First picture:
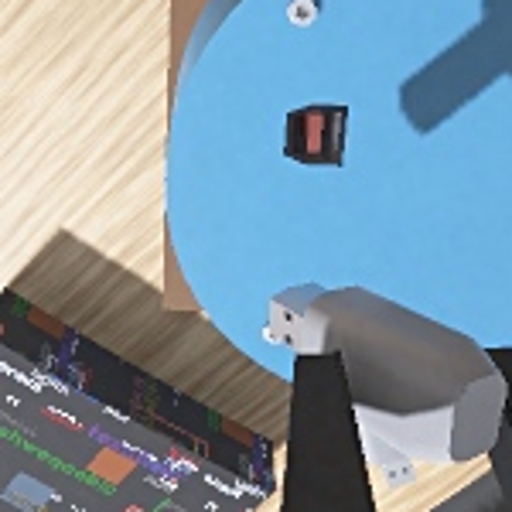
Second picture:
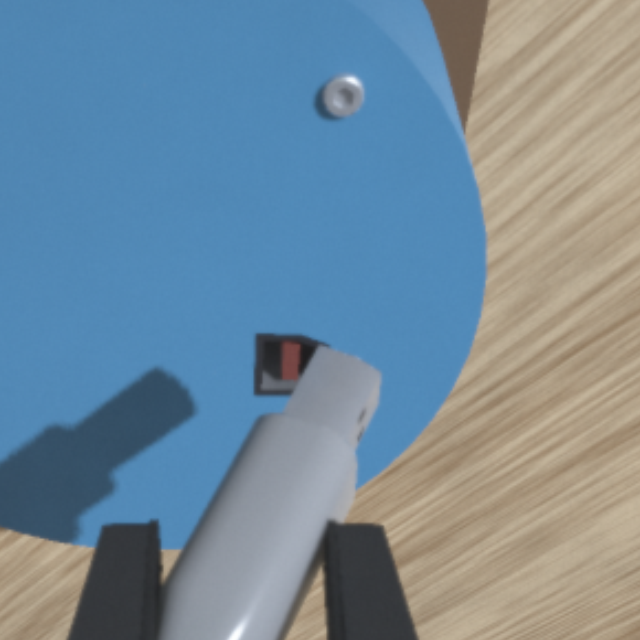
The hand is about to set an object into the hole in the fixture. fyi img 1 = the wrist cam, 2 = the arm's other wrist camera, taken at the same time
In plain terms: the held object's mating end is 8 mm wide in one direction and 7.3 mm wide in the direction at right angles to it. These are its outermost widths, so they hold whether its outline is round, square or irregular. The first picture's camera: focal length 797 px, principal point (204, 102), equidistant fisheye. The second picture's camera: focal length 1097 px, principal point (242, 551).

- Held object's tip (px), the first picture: (290, 311)
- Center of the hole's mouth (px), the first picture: (315, 135)
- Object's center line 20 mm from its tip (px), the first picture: (371, 358)
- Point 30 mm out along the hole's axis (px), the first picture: (342, 214)
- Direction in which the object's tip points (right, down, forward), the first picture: [-0.42, -0.08, 0.90]
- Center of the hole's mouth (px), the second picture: (290, 365)
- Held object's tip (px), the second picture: (350, 376)
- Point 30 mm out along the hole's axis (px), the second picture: (298, 523)
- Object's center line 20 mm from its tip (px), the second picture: (275, 517)
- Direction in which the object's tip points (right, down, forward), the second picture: [0.43, -0.80, 0.43]
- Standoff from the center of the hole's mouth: 24.9 mm
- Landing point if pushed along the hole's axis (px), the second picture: (337, 250)
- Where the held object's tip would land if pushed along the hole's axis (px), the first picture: (278, 233)

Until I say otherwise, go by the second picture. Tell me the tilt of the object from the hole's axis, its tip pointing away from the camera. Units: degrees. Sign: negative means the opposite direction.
-10

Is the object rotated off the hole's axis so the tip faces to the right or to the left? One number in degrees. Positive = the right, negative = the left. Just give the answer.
26

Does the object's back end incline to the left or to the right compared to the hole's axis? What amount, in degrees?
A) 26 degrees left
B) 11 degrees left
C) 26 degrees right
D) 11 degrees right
A

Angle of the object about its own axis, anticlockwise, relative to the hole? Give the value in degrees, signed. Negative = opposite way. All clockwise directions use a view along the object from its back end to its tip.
1

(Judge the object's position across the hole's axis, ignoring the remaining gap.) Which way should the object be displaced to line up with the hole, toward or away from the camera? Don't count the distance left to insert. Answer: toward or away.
away
